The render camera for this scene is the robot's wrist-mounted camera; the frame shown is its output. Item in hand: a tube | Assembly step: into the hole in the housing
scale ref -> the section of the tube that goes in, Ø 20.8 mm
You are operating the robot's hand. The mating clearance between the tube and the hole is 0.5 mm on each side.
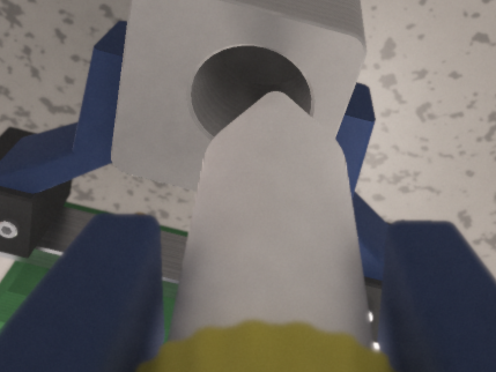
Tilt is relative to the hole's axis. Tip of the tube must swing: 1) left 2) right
2
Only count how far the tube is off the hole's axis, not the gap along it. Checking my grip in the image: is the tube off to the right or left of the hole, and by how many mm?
Right, 4.4 mm
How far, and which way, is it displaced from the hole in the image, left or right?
4.4 mm right
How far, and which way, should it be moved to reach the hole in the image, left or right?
4.4 mm left
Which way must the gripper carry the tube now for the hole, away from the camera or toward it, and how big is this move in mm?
Away from the camera, 2.3 mm.
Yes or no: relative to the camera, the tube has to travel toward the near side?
No
